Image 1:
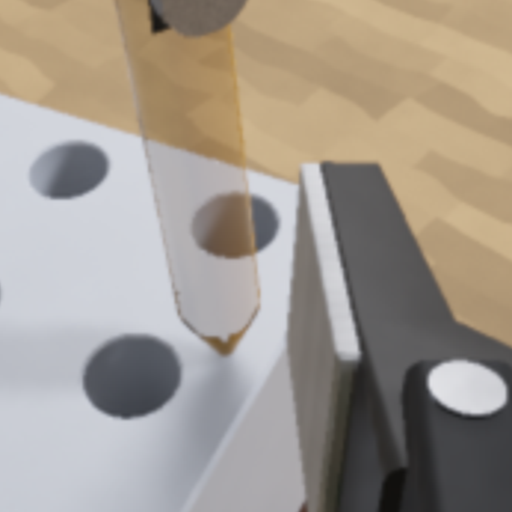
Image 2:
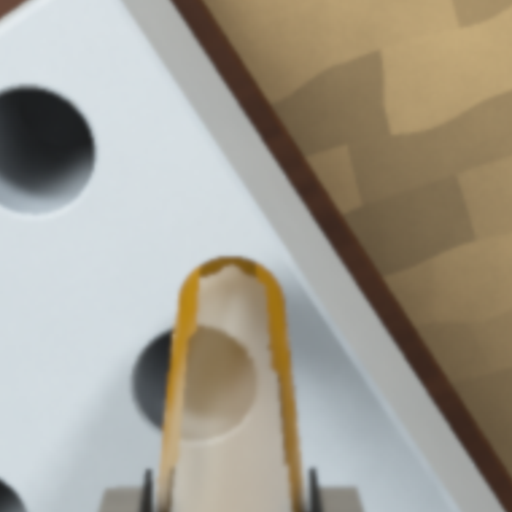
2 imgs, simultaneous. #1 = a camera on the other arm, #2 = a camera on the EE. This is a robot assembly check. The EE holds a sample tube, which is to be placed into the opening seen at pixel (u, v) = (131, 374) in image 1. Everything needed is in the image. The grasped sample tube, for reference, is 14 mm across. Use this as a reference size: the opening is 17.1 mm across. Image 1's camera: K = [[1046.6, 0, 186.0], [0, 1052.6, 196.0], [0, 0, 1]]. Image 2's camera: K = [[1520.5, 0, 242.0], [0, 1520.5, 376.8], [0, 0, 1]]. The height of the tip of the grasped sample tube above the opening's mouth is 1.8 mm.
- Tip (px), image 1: (225, 348)
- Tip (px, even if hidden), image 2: (230, 278)
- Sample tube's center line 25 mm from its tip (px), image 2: (230, 341)
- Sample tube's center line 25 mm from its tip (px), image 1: (210, 252)
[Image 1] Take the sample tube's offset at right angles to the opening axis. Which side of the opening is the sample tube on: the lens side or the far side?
the far side
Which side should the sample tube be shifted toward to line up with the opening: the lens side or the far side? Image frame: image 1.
the lens side
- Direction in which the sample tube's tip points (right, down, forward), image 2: [-0.01, -0.36, 0.93]
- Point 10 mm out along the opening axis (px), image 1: (123, 339)
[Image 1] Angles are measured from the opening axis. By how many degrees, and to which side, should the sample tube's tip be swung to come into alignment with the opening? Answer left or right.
2 degrees, left
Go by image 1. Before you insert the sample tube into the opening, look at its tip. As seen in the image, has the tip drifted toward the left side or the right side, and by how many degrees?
The right side, 2 degrees
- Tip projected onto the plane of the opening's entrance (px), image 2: (230, 274)
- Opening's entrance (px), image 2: (195, 385)
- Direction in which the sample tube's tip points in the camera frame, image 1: [0.12, 0.70, 0.71]
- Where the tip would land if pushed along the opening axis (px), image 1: (226, 354)
